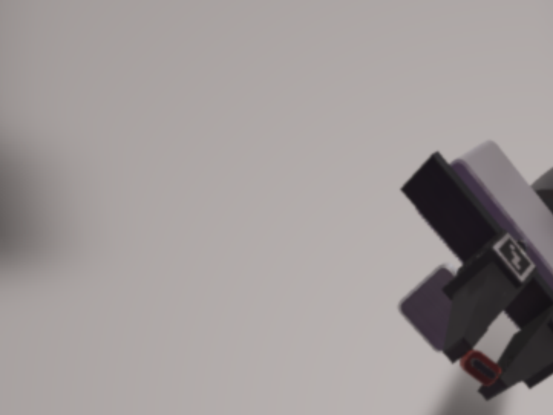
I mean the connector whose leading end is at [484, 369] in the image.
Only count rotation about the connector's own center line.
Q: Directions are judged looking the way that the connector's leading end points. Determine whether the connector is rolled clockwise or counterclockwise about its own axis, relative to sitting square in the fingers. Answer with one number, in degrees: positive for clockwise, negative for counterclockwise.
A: 10
